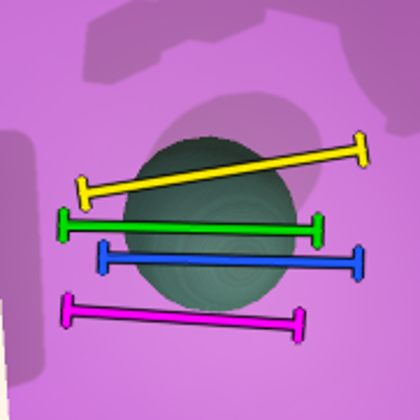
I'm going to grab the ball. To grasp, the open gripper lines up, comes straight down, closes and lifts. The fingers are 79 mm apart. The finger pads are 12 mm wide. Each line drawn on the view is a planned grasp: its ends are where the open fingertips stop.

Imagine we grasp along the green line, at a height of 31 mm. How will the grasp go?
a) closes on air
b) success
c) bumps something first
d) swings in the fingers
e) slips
b
